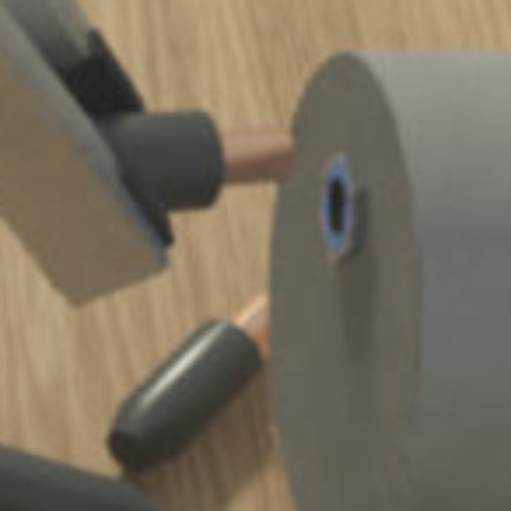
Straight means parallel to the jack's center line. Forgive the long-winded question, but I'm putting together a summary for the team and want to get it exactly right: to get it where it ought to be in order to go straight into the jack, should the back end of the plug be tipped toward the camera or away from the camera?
Away
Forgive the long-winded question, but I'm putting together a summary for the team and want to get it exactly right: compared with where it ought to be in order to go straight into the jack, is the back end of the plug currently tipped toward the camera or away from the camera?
Toward
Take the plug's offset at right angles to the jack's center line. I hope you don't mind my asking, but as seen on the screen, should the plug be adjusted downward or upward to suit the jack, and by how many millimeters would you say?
Downward, 7.5 mm
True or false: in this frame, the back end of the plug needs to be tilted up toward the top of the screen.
True
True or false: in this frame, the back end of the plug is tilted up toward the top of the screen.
False
